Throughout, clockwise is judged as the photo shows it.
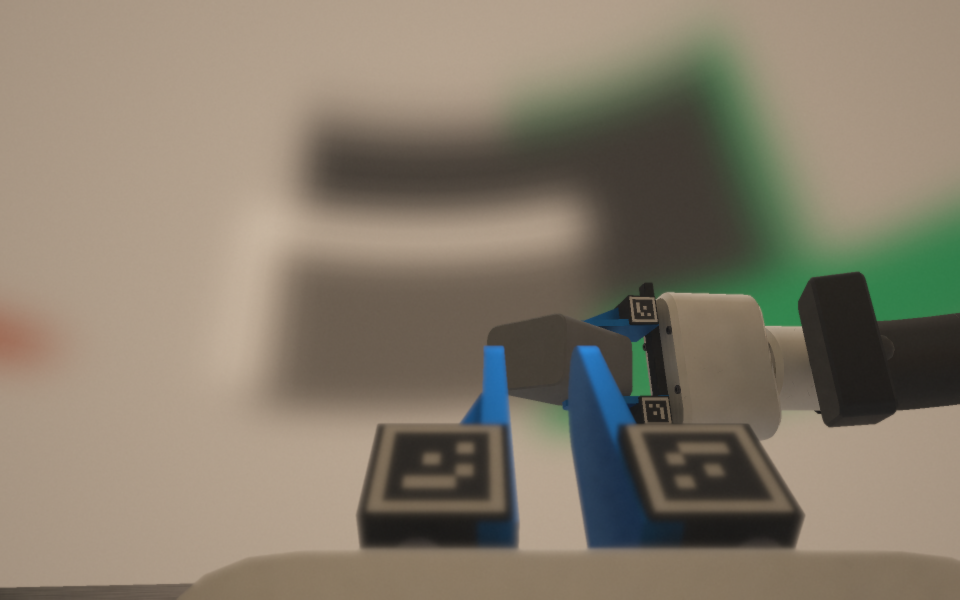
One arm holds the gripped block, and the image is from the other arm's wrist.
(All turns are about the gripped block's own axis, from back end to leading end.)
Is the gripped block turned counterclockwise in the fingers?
no

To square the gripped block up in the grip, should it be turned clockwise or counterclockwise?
counterclockwise
